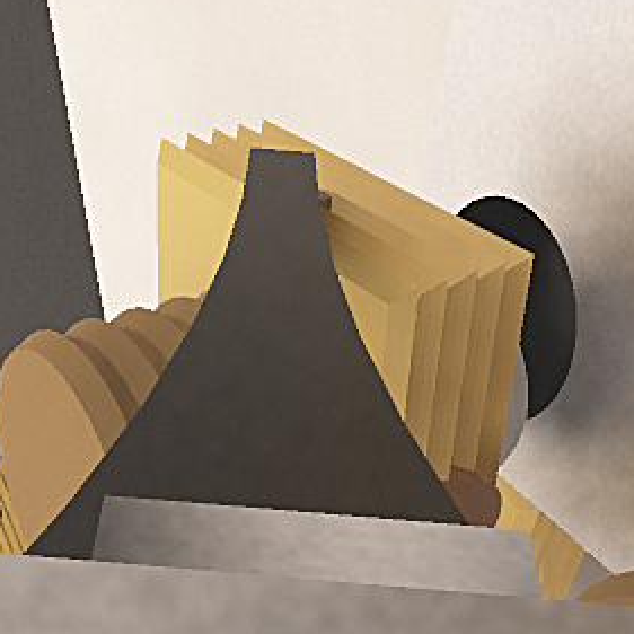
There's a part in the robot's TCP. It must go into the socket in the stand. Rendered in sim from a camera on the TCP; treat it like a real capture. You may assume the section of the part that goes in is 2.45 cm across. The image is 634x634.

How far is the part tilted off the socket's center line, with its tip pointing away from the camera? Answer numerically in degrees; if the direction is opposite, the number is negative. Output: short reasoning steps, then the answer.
If it were straight, the part would be seen about 53° from end-on
It's seen about 52° from end-on
Its back end leans 53 - 52 = 1° toward the camera, so its tip points away from the camera
Final answer: 1
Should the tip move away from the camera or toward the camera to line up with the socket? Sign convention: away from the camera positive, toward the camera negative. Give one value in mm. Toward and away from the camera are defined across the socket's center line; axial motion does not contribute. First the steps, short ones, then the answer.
Tip at [454, 371], socket at [497, 311]
Gap along the axis ≈ 7.0 mm
Pushed straight in, it lands at [503, 362]
Its miss has a component of 1.8 px away from the camera
Scale that way ≈ 5.59 px/mm
Offset = 1.8 / 5.59 = 0.3 mm
Final answer: -0.3
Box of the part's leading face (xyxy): [389, 269, 527, 469]
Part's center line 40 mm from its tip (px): [143, 469]
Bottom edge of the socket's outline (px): [514, 422]
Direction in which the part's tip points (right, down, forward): [0.84, -0.27, 0.46]
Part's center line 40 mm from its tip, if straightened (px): [129, 428]
